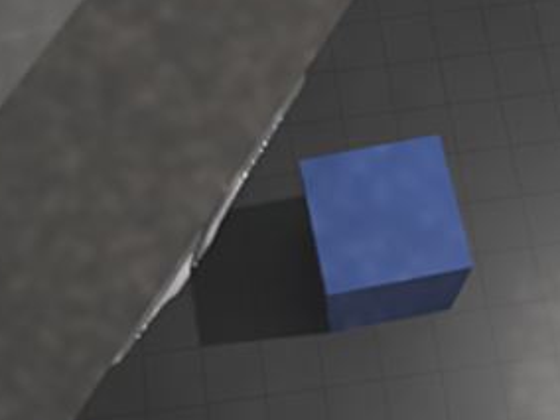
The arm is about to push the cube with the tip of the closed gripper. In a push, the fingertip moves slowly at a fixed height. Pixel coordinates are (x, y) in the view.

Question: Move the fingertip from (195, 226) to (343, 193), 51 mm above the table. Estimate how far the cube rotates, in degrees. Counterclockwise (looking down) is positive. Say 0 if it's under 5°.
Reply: -26

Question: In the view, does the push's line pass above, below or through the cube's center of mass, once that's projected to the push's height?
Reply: Above it
